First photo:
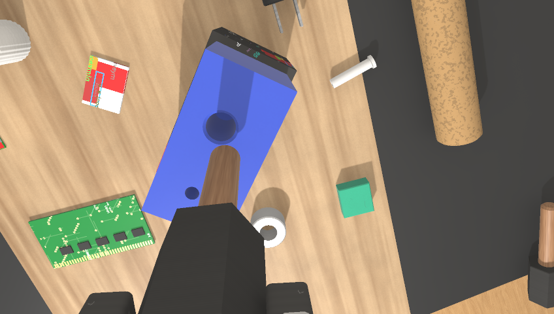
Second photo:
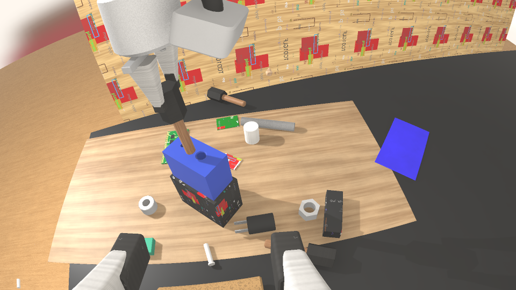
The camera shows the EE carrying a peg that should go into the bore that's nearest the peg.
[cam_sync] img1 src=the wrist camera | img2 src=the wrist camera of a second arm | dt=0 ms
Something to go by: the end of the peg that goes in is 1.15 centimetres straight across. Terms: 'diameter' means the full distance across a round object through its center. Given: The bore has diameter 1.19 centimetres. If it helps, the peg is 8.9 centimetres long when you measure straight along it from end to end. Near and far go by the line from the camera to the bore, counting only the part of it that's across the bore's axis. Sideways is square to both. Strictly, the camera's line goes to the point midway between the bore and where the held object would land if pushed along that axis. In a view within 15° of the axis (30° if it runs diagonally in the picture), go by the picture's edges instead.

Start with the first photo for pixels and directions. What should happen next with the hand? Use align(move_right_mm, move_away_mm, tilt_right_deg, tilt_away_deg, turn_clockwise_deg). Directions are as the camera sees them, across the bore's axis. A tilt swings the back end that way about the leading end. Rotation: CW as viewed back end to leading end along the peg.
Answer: align(-4.4, -9.0, -1, -4, 0)
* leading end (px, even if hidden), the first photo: (225, 157)
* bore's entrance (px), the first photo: (220, 127)
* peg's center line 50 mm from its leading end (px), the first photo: (213, 235)
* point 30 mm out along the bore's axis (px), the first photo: (213, 153)
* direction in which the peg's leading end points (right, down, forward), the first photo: [-0.06, -0.41, 0.91]
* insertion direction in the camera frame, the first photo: [-0.06, -0.34, 0.94]
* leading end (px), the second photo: (191, 151)
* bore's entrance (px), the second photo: (201, 155)
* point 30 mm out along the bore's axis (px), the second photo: (194, 136)
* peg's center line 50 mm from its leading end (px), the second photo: (176, 118)
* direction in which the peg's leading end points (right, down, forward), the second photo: [0.14, 0.70, 0.70]
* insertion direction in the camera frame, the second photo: [0.07, 0.69, 0.72]
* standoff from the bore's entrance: 7 mm
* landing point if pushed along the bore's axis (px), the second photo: (192, 155)
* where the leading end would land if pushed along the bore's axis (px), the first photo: (226, 151)
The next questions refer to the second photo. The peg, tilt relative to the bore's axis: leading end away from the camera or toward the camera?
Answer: toward
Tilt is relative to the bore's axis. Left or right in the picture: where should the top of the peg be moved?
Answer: Right
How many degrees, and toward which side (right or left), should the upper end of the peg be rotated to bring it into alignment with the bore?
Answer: 4° to the right
